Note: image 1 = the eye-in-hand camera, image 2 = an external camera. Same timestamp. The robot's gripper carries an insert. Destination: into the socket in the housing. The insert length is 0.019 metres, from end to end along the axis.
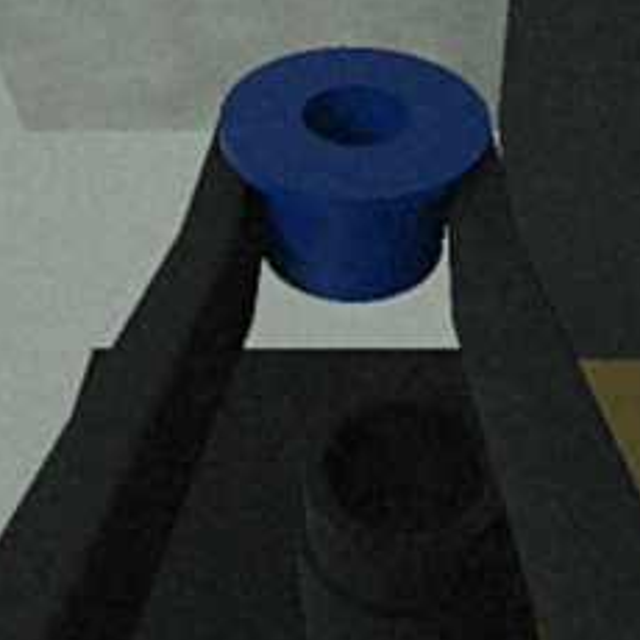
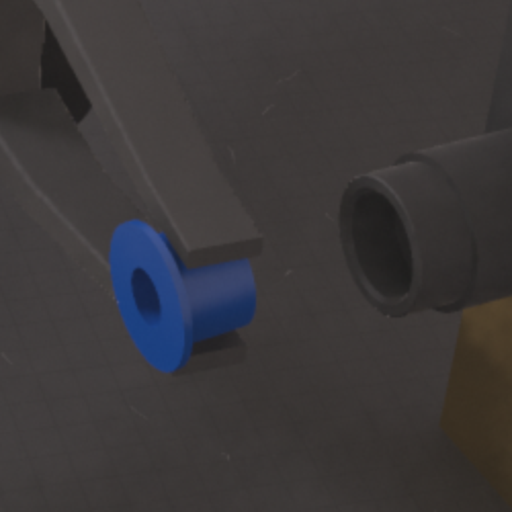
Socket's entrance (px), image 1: (408, 459)
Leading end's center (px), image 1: (352, 239)
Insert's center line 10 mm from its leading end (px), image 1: (354, 177)
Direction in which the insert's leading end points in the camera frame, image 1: [-0.05, 0.80, 0.60]
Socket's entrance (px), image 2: (378, 246)
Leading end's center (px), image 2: (226, 271)
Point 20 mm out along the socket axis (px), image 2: (300, 266)
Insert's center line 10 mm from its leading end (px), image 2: (185, 285)
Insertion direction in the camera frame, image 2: [0.90, -0.18, 0.39]
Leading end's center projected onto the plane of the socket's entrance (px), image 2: (391, 229)
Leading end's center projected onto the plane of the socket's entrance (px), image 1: (361, 440)
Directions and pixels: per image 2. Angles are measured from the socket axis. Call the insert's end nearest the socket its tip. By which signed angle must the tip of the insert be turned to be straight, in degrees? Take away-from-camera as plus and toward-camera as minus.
+2°
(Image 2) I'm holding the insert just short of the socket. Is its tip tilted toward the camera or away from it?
Toward the camera.
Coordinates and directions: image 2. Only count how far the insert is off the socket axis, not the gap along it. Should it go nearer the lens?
No
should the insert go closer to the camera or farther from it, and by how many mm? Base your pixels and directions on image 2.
farther from the camera, 7.5 mm
